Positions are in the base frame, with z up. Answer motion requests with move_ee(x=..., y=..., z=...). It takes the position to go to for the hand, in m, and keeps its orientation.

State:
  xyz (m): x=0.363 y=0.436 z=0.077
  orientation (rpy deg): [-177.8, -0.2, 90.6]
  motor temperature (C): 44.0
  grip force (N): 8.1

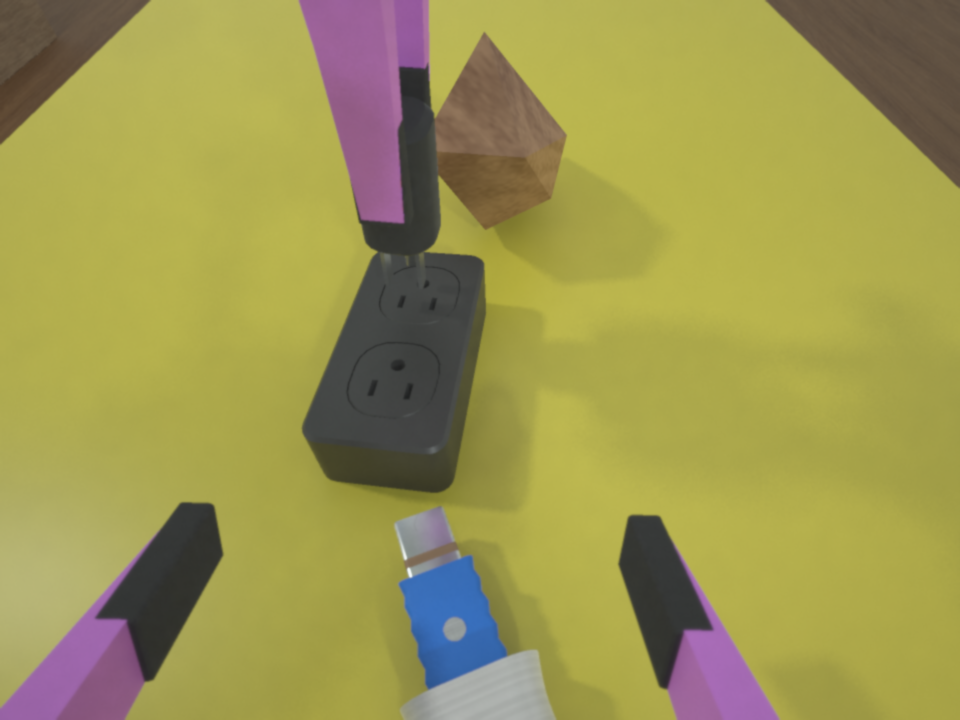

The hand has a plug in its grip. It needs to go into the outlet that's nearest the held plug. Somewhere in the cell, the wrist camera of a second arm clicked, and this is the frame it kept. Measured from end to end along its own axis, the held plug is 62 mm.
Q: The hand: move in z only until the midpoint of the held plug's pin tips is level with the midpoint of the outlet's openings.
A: move_ee(x=0.363, y=0.436, z=0.066)
